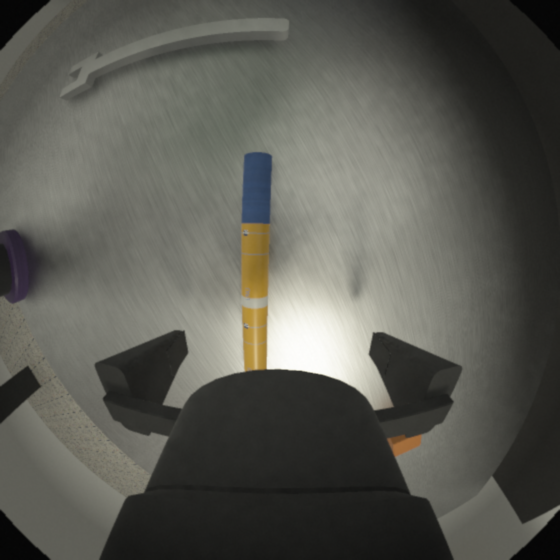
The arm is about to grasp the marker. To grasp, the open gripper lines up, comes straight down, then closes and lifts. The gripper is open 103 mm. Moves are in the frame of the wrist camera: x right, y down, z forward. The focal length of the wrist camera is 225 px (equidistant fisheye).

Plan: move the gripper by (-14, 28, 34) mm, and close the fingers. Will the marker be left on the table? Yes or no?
No

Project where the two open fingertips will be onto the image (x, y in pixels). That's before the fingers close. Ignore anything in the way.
(190, 365) and (330, 369)
